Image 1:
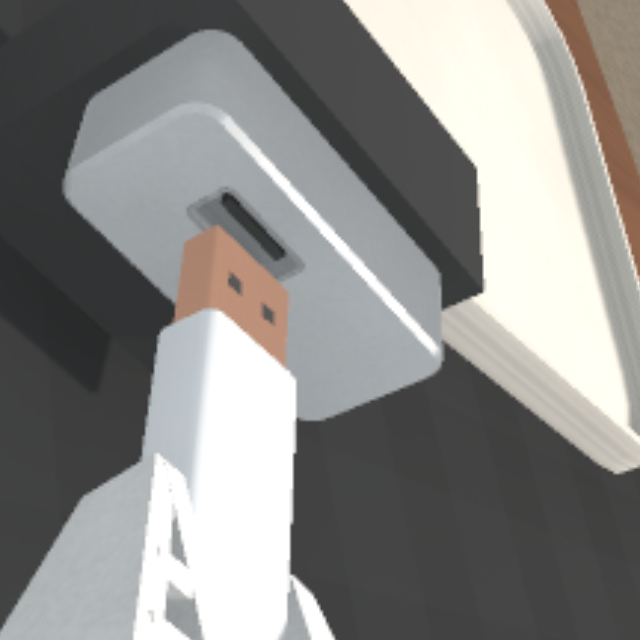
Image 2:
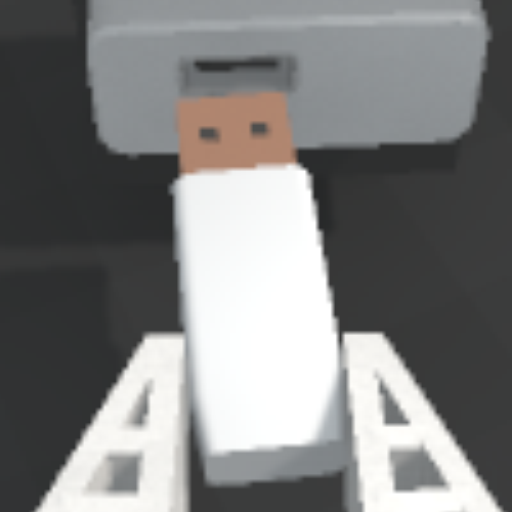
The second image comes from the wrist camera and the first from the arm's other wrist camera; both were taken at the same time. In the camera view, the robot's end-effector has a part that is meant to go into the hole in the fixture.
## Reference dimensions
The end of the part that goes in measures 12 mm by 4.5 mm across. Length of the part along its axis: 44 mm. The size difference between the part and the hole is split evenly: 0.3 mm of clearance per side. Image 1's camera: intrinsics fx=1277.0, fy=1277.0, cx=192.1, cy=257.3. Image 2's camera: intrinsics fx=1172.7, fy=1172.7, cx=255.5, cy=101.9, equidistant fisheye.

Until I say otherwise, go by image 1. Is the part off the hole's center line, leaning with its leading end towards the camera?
Yes
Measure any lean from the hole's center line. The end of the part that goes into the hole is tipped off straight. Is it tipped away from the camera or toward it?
toward
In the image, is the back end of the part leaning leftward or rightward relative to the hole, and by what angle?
Rightward, 2°
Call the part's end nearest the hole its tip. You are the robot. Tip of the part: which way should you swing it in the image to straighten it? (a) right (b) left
a
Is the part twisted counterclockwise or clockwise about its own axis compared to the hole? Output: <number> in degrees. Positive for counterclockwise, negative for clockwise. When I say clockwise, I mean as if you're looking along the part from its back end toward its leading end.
0
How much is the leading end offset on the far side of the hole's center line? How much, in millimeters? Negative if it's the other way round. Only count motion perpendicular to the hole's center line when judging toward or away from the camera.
-1.0
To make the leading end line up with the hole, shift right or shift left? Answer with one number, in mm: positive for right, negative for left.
+0.5
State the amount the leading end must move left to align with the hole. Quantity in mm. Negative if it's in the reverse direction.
-0.5
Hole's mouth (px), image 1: (246, 239)
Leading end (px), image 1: (237, 266)
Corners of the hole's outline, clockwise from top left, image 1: (190, 211), (228, 190), (300, 266), (262, 284)
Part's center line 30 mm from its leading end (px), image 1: (214, 516)
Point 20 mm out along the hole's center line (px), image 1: (226, 380)
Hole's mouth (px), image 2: (238, 76)
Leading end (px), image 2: (230, 108)
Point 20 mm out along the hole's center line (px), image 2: (246, 211)
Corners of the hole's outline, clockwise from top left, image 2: (182, 62), (293, 58), (292, 89), (184, 94)
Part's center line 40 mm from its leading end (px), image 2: (270, 426)
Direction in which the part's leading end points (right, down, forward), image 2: [-0.10, -0.71, 0.70]
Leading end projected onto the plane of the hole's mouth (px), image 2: (228, 74)
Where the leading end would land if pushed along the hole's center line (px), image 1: (242, 231)
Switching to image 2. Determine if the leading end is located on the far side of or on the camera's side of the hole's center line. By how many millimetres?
Camera's side, 0.4 mm
